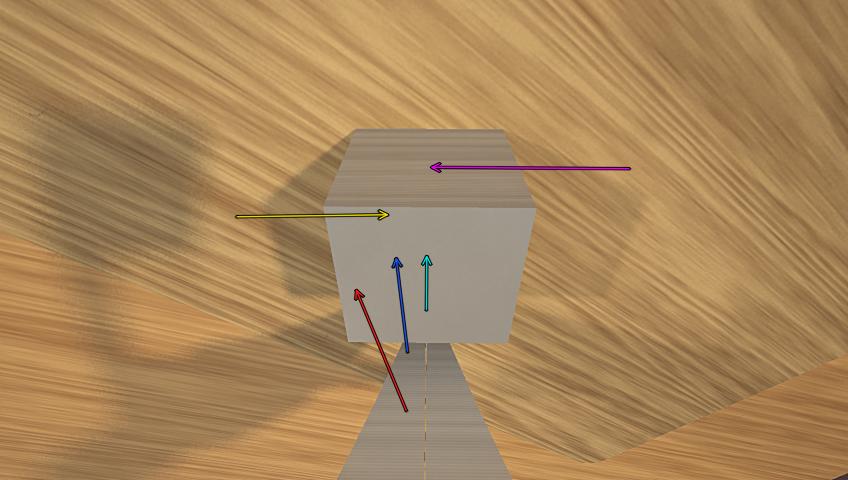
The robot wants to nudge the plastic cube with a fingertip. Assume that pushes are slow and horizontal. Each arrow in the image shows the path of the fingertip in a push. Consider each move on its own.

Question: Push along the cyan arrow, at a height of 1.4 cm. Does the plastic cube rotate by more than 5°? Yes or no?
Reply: No

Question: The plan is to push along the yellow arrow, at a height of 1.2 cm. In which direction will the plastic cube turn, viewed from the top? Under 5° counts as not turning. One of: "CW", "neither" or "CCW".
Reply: neither
